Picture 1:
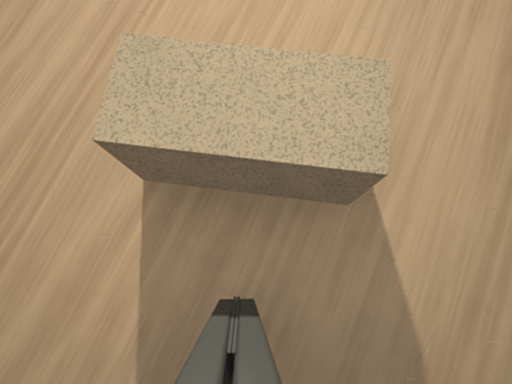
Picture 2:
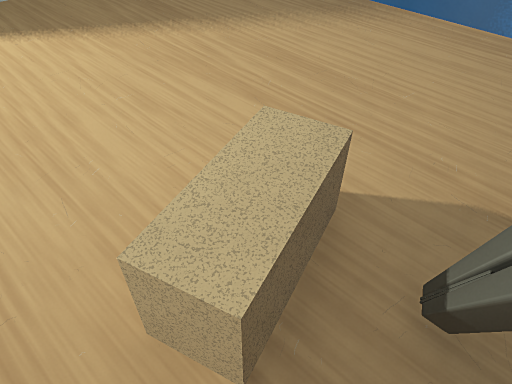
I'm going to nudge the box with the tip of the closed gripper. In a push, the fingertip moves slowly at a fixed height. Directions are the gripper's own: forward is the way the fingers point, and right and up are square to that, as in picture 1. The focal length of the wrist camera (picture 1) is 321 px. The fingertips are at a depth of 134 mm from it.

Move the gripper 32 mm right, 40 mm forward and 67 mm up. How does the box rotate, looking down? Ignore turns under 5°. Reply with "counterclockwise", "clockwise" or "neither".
counterclockwise

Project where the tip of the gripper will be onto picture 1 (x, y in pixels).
[304, 136]

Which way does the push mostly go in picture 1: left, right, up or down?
up

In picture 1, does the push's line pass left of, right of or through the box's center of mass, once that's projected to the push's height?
Right of it
